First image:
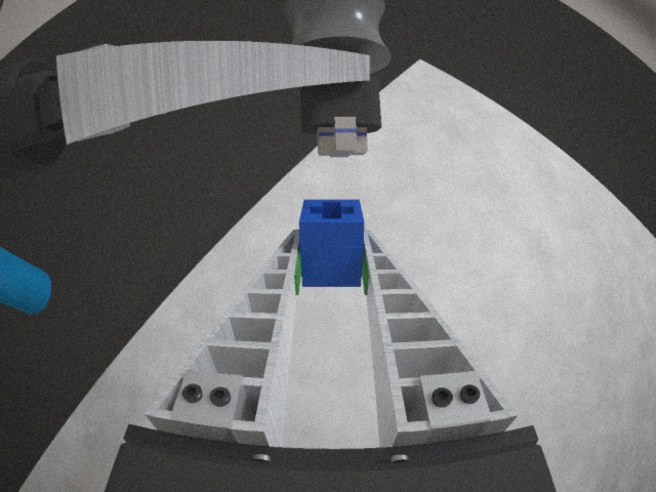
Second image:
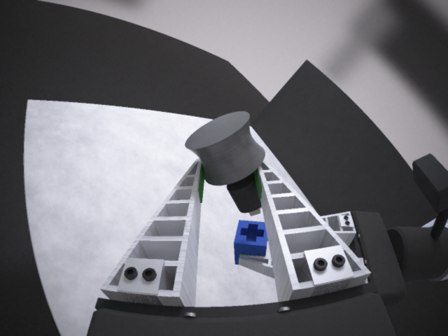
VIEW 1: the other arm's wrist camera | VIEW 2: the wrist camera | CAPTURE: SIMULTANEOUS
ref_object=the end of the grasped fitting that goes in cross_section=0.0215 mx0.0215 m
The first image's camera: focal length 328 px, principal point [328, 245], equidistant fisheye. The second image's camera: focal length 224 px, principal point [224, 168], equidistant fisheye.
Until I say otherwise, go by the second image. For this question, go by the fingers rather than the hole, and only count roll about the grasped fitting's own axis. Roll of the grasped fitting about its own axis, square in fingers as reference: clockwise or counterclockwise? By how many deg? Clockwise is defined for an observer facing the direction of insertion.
Clockwise, 5 deg
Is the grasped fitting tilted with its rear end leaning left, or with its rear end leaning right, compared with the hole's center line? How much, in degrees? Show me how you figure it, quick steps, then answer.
Leading end at [255, 206]
50 mm back along its center line: [232, 159]
If it were straight, that would be at [256, 155]
The difference has a component of 24.3 px left
At about 1.35 px/mm, that's 24.3 / 1.35 = 18.0 mm
Its rear end leans asin(18.0 / 50) = 21° that way, so its leading end points right
Final answer: Left, 21 deg
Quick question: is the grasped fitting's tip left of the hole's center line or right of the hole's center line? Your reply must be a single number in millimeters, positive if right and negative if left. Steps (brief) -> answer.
Leading end at [255, 206], hole at [252, 232]
Gap along the axis ≈ 28.2 mm
Pushed straight in, it lands at [254, 228]
Its miss has a component of 2.3 px right
Scale that way ≈ 1.07 px/mm
Offset = 2.3 / 1.07 = 2.1 mm
Final answer: 2.1
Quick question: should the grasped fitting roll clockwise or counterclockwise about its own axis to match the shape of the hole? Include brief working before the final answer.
Across its leading end, its midline runs from [244, 210] to [266, 203]
Matched to the hole, that would run from [244, 208] to [266, 204]
So it's rolled about 8° counterclockwise
Final answer: Clockwise
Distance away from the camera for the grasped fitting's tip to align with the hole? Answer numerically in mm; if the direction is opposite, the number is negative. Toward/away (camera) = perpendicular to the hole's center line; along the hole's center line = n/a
-4.8
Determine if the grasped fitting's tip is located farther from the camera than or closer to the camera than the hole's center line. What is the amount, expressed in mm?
Farther, 4.8 mm
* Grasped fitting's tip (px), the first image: [342, 154]
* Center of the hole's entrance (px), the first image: [331, 209]
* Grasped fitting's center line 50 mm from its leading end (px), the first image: [337, 54]
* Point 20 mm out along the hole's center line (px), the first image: [331, 170]
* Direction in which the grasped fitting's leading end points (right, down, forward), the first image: [0.04, 0.99, 0.13]
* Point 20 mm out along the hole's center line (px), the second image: [252, 217]
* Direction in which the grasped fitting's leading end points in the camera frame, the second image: [0.42, 0.79, 0.46]
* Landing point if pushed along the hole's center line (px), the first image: [341, 211]
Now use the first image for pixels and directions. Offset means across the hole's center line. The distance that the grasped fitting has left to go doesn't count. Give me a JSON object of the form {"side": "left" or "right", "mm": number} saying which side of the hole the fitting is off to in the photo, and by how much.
{"side": "right", "mm": 5.0}
